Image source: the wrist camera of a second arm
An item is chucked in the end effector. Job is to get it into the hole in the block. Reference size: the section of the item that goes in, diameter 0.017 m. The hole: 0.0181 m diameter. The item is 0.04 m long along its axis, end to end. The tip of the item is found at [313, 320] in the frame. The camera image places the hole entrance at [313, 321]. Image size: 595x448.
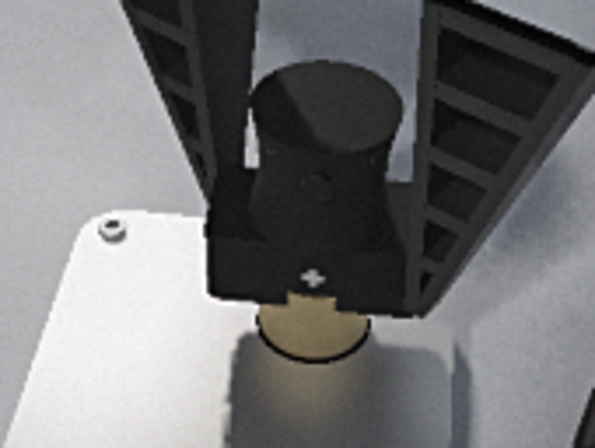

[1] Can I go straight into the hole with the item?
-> Yes. It's lined up and straight, so push it straight in.
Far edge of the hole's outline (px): [315, 280]
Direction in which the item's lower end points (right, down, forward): [-0.03, 0.64, 0.77]
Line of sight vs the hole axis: 44°
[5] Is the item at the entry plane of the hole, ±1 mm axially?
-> Yes
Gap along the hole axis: 0 mm
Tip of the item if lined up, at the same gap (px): [313, 320]
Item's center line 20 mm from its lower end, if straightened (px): [319, 223]
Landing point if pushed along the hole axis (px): [313, 321]
